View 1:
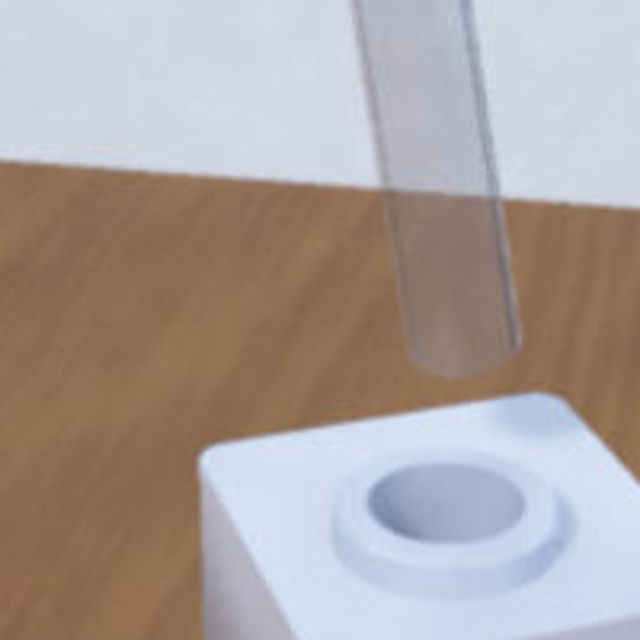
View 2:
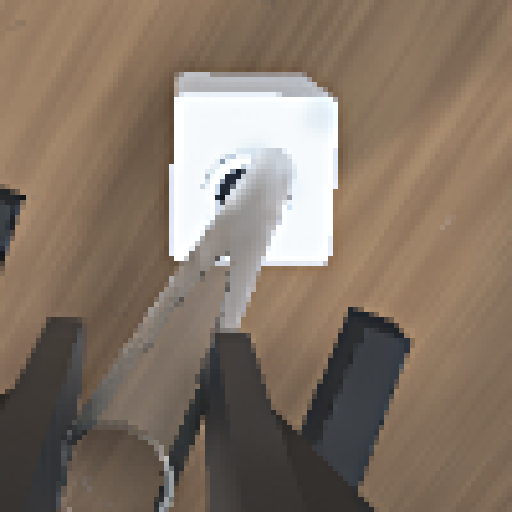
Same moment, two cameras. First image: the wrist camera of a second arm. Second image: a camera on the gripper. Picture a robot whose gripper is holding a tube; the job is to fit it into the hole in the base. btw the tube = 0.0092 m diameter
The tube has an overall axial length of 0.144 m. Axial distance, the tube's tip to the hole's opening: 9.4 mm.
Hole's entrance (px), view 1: (445, 501)
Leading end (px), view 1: (465, 347)
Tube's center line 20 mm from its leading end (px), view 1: (429, 119)
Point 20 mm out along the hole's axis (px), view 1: (449, 266)
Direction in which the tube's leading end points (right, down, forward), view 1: [0.16, 0.93, 0.33]
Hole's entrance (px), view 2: (246, 197)
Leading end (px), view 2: (272, 172)
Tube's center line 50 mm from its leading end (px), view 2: (245, 223)
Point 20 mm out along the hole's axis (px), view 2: (253, 218)
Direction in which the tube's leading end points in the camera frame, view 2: [0.18, -0.31, 0.93]
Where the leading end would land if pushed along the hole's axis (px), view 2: (268, 164)
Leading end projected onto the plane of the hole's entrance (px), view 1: (463, 452)

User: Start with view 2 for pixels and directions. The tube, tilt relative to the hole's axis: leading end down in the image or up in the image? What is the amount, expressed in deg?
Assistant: Down, 1°

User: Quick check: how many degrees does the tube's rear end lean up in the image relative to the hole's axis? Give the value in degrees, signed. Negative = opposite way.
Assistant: 1

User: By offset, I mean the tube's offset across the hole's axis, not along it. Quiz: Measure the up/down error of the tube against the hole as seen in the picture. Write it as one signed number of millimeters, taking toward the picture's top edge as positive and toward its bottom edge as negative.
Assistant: +6.7 mm

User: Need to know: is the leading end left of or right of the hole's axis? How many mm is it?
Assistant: Right, 4.2 mm

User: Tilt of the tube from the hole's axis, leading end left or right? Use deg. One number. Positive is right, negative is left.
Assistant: 9

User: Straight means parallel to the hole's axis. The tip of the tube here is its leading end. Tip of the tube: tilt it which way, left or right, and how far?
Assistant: 9° to the left

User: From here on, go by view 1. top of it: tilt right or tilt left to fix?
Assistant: right
